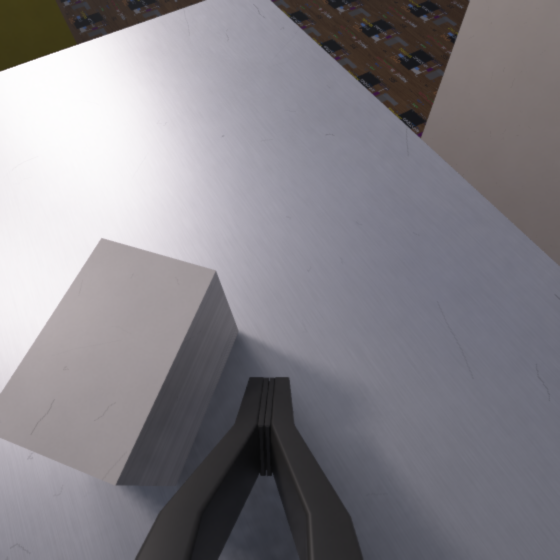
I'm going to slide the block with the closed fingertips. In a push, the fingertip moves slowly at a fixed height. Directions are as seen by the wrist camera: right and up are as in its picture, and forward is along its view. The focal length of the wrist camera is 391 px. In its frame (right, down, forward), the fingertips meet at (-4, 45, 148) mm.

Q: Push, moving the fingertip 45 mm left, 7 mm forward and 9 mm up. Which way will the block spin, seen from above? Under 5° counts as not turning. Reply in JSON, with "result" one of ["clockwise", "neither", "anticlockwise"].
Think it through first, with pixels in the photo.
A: The push goes from (270, 400) to (155, 372).
In the photo, it goes mostly left.
The center of mass is at (140, 367). Projected to the push's height, it's at (143, 370).
The push's line passes through the center of mass.
Pushing left, through the center of mass, slides it with almost no turn.
Answer: {"result": "neither"}

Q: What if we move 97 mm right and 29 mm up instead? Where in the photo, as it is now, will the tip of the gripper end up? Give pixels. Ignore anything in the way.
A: (526, 323)

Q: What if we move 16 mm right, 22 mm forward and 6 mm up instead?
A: (308, 370)
